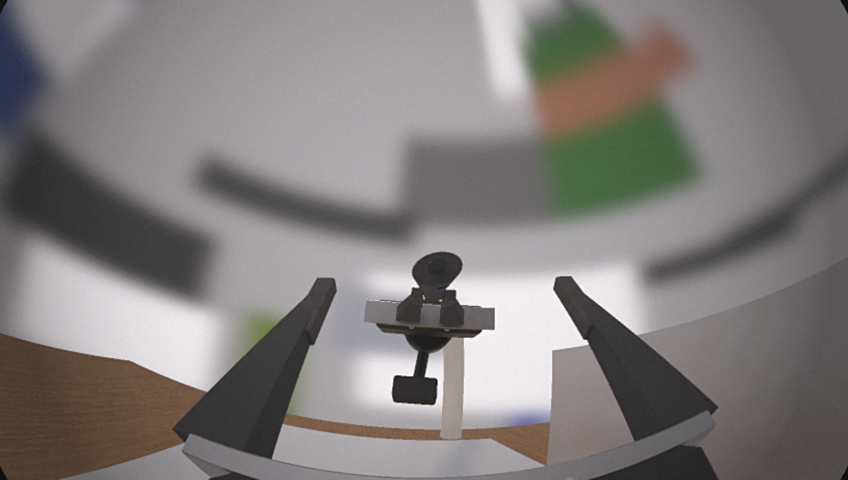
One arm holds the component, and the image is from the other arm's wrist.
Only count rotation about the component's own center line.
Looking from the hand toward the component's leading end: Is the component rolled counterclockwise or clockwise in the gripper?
clockwise
